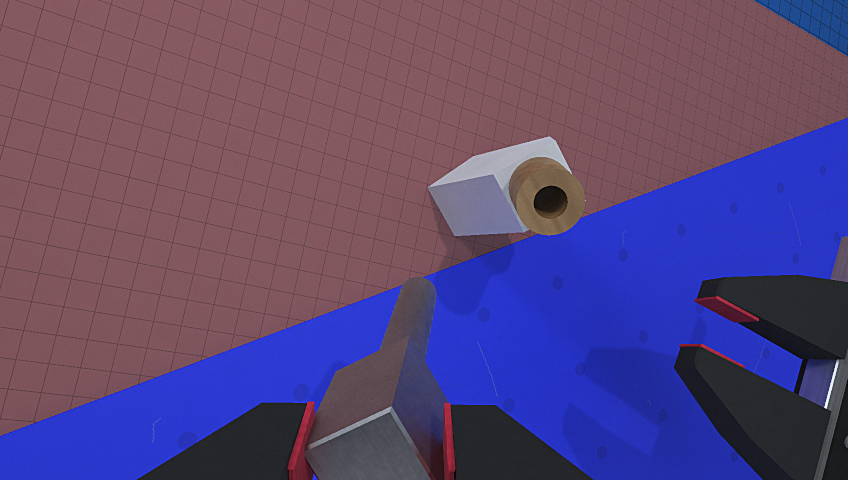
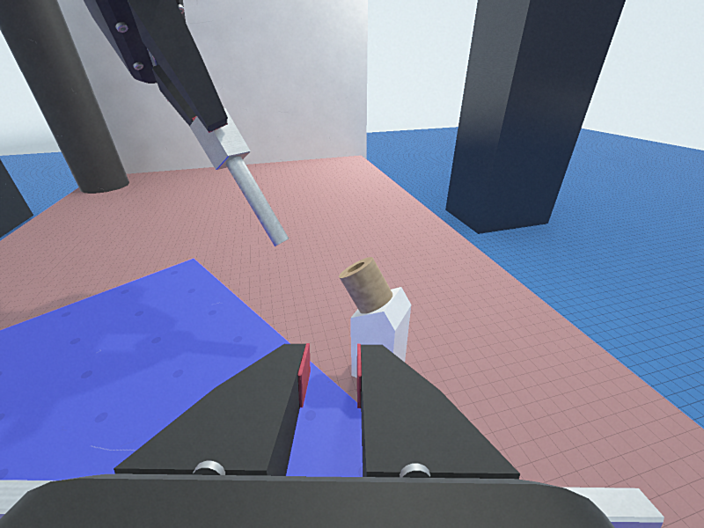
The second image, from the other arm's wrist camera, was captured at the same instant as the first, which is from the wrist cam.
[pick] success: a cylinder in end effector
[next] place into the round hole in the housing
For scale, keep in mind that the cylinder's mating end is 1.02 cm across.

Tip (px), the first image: [418, 294]
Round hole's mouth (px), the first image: [550, 202]
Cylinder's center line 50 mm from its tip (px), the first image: [397, 374]
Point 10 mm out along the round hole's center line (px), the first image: [556, 209]
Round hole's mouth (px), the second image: [355, 267]
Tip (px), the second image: [281, 242]
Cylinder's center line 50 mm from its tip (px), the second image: [238, 169]
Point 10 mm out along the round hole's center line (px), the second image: [346, 251]
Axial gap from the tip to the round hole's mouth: 29.9 mm
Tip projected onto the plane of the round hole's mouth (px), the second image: [307, 282]
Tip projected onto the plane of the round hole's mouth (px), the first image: [421, 261]
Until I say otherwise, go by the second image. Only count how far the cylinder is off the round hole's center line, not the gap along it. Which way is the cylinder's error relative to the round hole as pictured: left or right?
Left
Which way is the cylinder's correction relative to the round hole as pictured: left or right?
Right
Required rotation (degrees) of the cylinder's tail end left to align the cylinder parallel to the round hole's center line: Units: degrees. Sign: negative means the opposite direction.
1
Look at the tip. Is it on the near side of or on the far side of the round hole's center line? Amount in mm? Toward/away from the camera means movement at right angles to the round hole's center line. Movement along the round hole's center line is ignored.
Far side, 33.8 mm
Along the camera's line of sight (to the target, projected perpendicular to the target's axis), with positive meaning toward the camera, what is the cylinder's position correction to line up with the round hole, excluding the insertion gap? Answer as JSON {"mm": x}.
{"mm": 33.8}
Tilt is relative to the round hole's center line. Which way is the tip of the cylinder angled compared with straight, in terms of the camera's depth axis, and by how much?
Toward the camera, 3°
